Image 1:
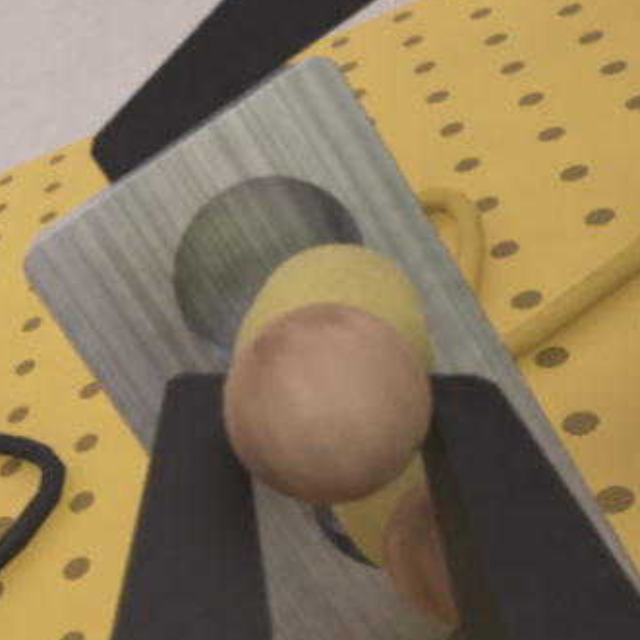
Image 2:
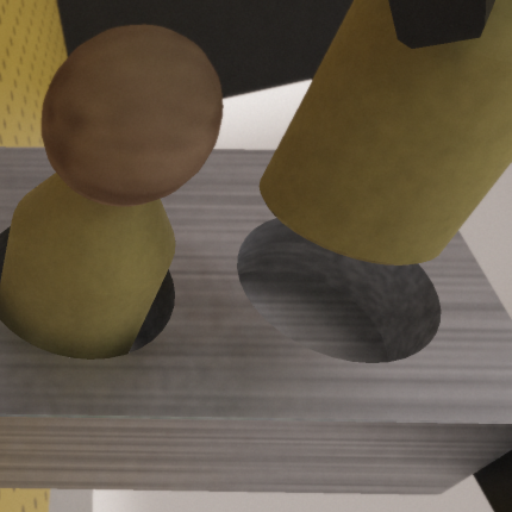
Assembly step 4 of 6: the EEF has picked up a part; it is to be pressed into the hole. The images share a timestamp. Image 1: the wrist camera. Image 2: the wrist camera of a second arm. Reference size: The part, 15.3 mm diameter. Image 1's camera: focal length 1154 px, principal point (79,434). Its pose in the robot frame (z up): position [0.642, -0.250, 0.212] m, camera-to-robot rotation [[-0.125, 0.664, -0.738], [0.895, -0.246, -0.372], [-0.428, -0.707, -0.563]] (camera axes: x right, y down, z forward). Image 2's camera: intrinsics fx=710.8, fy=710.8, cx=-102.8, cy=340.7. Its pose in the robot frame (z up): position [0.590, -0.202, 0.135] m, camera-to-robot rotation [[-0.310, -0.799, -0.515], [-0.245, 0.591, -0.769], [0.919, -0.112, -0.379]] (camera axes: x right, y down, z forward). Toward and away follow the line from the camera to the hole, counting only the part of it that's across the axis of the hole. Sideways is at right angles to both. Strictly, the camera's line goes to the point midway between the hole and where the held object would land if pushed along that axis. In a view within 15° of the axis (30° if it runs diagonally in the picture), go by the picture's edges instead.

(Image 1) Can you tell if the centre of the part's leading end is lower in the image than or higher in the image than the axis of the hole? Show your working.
Leading end at (336,327), hole at (270,274)
Gap along the axis ≈ 11.3 mm
Pushed straight in, it lands at (313,309)
Its miss has a component of 34.8 px down in the image
Scale that way ≈ 9.88 px/mm
Offset = 34.8 / 9.88 = 3.5 mm
=> lower
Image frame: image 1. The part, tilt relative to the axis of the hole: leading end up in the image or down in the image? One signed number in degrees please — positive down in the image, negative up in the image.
-1
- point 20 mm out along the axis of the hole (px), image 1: (307,302)
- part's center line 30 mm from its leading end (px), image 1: (324,406)
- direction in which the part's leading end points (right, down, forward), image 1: [0.23, -0.27, 0.93]
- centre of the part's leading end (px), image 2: (345,215)
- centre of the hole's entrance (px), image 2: (336,282)
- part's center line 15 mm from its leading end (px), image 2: (455,43)
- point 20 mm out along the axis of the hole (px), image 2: (463,121)
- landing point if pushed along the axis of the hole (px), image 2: (288,295)
